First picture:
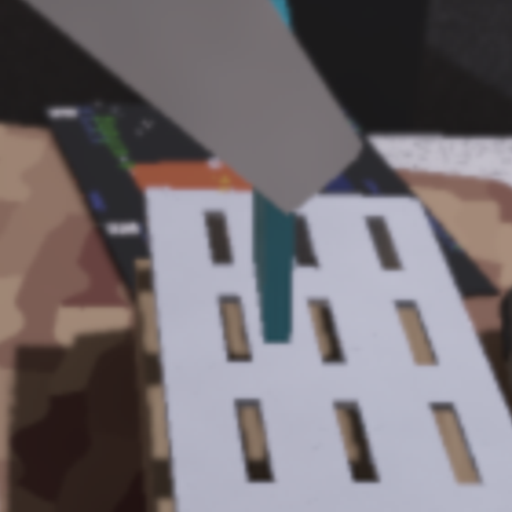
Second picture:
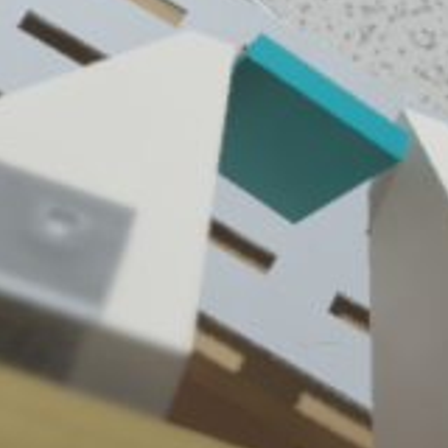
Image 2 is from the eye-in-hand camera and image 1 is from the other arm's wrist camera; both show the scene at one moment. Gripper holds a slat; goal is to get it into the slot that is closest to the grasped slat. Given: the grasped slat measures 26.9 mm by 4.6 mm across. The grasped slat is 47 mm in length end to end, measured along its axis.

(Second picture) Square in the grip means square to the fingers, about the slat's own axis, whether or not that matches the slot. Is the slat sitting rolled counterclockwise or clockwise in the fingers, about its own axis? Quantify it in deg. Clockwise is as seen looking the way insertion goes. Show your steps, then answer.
Across its tip, its midline runs from (174, 130) to (300, 214)
Square in the fingers, that would run from (167, 144) to (306, 200)
So it's rolled about 12° clockwise
Answer: clockwise, 12°
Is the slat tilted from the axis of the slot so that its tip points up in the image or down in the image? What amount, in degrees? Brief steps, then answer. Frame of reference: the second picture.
Tip at (237, 172)
30 mm back along its center line: (292, 127)
If it were straight, that would be at (283, 107)
The difference has a component of 18.9 px down in the image
At about 5.93 px/mm, that's 18.9 / 5.93 = 3.2 mm
Its upper end leans asin(3.2 / 30) = 6° that way, so its tip points up in the image
Answer: up, 6°
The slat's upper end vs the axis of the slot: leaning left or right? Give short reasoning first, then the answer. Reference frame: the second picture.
Tip at (237, 172)
30 mm back along its center line: (292, 127)
If it were straight, that would be at (283, 107)
The difference has a component of 9.3 px right
At about 6.23 px/mm, that's 9.3 / 6.23 = 1.5 mm
Its upper end leans asin(1.5 / 30) = 3° that way, so its tip points left
Answer: right
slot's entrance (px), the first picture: (253, 439)
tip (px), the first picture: (271, 298)
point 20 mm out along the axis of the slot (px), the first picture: (262, 340)
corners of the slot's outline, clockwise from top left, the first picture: (233, 398), (260, 399), (275, 482), (247, 482)
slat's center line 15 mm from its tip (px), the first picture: (272, 221)
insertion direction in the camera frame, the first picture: [-0.10, 0.81, 0.57]
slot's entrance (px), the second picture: (212, 230)
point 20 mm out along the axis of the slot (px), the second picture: (237, 197)
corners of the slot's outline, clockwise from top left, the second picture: (158, 184), (278, 255), (267, 276), (146, 205)
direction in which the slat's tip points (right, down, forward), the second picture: [-0.33, 0.33, 0.88]
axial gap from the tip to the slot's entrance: 26.7 mm
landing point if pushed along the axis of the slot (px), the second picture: (204, 219)
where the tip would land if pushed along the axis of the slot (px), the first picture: (259, 431)
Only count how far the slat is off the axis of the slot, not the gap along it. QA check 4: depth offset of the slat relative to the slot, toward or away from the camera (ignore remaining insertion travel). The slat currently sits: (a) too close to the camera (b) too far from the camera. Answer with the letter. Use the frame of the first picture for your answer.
b
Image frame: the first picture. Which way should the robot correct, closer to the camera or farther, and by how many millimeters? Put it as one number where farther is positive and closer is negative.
-2.6 mm
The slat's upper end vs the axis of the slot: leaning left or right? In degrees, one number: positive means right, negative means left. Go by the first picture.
-3
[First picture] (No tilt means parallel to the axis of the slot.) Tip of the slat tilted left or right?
Right
